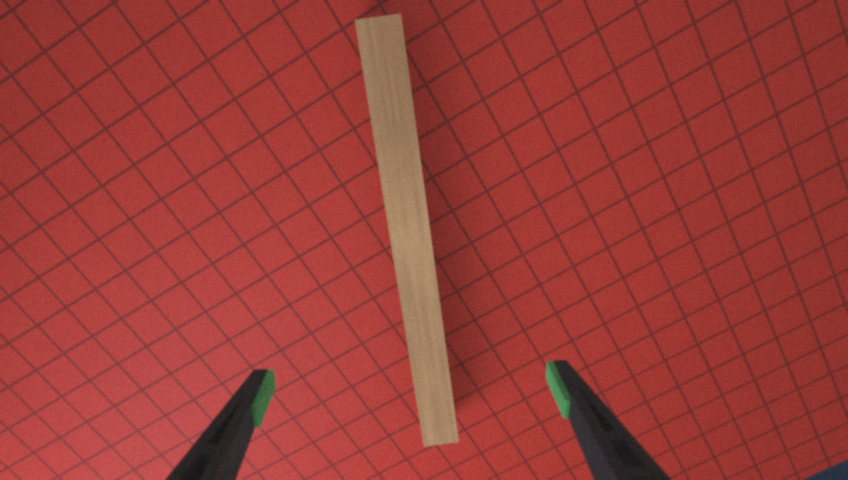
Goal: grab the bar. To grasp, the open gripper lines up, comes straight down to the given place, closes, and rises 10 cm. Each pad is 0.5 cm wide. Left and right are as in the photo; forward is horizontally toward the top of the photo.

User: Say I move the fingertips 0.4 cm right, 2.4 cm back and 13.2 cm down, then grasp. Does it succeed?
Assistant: No.

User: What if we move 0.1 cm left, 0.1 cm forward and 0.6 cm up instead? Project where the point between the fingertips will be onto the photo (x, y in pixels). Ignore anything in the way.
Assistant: (408, 385)

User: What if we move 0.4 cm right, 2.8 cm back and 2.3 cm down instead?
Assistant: (423, 413)

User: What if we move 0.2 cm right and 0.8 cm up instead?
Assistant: (421, 393)

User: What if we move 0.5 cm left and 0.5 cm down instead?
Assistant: (390, 361)
